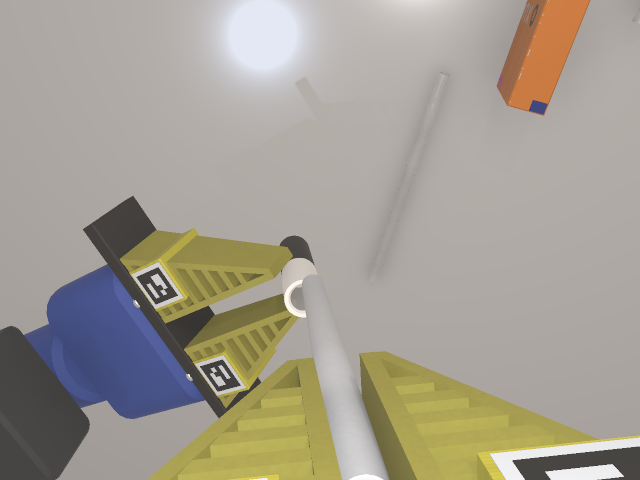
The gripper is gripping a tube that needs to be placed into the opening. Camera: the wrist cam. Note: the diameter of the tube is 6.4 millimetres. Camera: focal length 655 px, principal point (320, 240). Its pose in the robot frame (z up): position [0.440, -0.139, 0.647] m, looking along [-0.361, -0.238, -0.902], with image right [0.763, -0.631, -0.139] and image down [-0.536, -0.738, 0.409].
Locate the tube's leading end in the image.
(312, 284)

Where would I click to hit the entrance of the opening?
(304, 298)

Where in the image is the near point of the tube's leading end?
(310, 274)

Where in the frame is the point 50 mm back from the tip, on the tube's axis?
(322, 325)

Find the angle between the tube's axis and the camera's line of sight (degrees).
10 degrees

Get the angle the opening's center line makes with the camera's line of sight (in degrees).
19 degrees

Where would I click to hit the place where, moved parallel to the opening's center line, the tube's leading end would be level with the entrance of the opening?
(311, 282)

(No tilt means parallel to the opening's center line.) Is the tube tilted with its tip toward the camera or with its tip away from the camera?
It's tilted 8° with its tip away from the camera.

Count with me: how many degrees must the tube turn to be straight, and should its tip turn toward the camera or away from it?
8 degrees, toward the camera.

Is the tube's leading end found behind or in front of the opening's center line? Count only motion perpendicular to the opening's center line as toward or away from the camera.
in front

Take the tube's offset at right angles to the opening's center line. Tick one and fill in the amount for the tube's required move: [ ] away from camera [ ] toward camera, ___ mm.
Away from camera, 4.3 mm

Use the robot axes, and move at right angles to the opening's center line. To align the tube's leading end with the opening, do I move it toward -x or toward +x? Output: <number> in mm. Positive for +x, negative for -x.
-4.7

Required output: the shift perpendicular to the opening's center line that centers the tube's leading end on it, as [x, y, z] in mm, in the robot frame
[-4.7, -2.4, 1.5]

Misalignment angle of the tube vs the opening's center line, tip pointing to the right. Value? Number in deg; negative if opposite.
0

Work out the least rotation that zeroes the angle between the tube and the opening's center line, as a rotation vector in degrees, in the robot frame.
[7, -3, -2]
